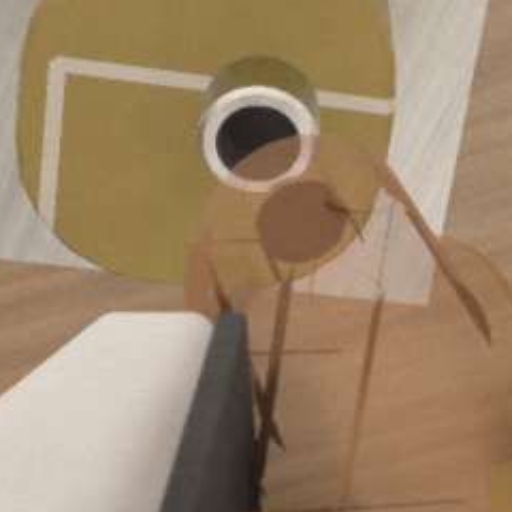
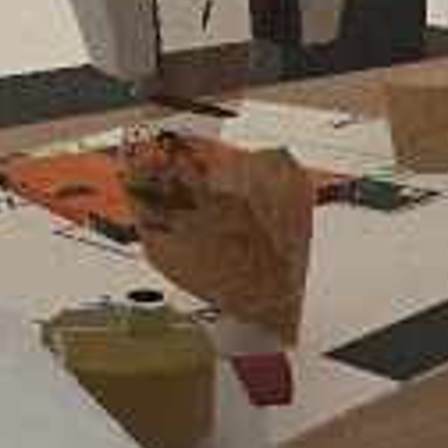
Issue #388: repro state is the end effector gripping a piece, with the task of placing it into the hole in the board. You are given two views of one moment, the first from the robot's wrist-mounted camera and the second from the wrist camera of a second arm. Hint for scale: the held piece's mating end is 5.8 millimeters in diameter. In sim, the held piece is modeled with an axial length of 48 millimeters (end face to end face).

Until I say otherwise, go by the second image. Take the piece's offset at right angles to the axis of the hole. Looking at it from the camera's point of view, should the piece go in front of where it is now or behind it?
front
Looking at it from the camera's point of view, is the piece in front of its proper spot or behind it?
behind
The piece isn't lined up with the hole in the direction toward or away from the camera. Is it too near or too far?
Too far
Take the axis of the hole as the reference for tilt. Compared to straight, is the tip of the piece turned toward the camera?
Yes
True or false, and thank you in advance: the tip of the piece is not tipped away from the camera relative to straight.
True
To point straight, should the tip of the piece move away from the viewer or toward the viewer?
away
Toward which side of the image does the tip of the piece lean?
Left
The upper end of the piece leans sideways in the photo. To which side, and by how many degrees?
Right, 13°
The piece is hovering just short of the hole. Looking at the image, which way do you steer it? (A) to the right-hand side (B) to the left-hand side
B
